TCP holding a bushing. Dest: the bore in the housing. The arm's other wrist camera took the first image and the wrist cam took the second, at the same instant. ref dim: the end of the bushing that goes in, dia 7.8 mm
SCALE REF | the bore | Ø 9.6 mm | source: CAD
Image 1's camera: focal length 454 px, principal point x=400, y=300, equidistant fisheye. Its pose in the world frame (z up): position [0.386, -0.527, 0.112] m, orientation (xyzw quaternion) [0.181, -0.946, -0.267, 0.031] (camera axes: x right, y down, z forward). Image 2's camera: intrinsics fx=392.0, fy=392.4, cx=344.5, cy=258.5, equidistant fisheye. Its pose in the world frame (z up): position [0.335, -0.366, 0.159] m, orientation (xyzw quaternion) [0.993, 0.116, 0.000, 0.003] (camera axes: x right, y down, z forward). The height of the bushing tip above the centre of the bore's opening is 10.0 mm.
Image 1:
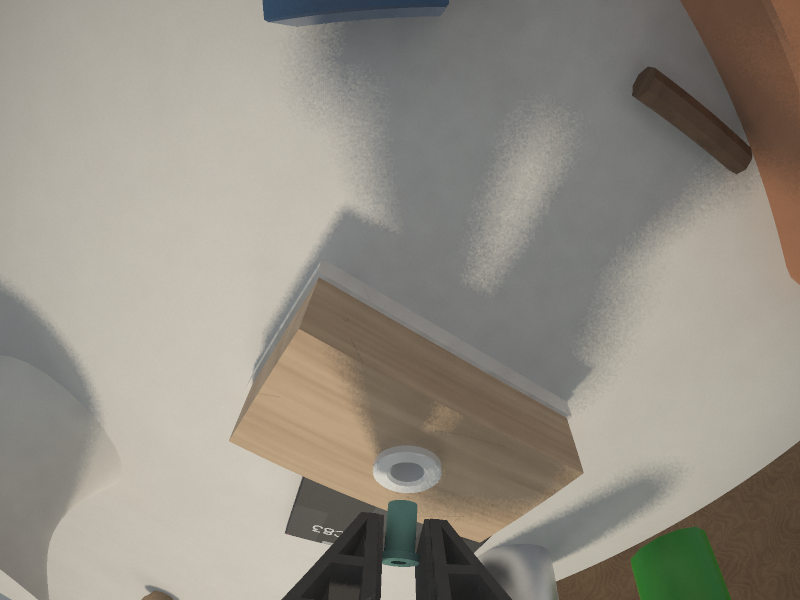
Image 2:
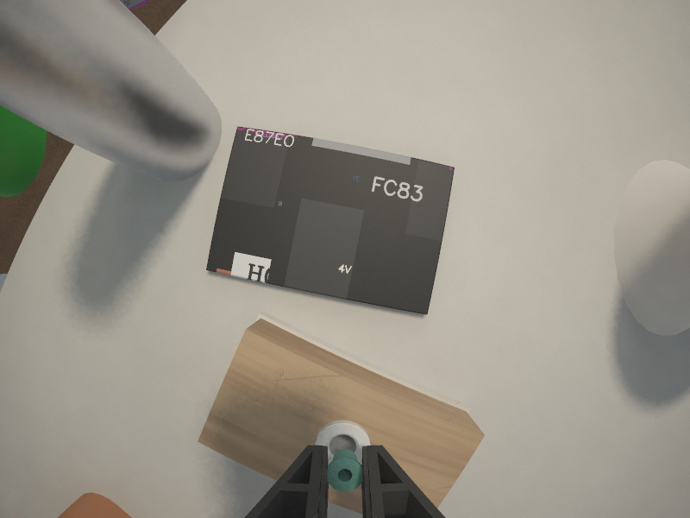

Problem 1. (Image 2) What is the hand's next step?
Swing the bushing's back end 14° away from the viewer, pivoting on its tip. Move the bushing 1 mm to the left. Then push it straight in.
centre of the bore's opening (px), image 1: x=407, y=474
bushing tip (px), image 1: x=402, y=504
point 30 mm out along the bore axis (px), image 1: x=403, y=570
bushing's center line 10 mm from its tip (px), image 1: x=400, y=540
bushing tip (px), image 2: x=345, y=460
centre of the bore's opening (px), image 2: x=342, y=447
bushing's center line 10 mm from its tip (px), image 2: x=345, y=469
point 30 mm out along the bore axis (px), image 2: x=342, y=495
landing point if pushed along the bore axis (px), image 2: x=345, y=446
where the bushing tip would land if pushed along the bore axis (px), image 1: x=404, y=475
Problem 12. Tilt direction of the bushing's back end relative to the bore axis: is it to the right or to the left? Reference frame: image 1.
left
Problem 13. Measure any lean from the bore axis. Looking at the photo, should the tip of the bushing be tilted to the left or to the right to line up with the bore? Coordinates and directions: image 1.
To the left.
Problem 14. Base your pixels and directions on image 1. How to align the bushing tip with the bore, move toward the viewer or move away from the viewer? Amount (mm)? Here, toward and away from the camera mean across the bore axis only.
0 mm
